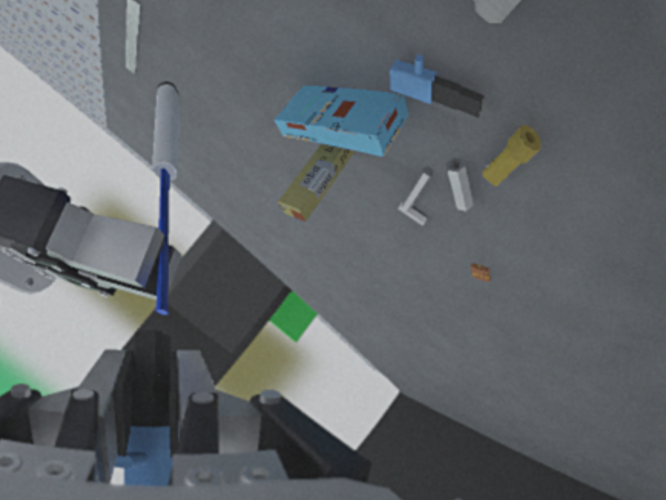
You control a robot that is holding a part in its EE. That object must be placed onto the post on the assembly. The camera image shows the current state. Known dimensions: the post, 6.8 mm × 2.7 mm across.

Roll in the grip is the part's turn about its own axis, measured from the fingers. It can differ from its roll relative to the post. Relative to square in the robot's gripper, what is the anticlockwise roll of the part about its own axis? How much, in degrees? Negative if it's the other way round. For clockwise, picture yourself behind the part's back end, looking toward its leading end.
23.7

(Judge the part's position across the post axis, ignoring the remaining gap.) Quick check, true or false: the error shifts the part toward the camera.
True

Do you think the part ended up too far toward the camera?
Yes

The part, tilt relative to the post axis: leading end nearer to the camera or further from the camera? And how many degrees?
0.0 degrees

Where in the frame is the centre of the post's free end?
[162, 311]

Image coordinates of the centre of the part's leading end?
[153, 333]

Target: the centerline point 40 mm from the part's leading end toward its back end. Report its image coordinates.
[152, 454]

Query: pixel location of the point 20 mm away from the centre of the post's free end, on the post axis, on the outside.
[161, 367]

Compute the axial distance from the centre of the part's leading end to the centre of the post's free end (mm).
9.3 mm

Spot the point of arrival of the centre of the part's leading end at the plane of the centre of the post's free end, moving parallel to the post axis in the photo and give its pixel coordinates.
[153, 307]

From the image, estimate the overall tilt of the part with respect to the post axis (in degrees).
0.0 degrees
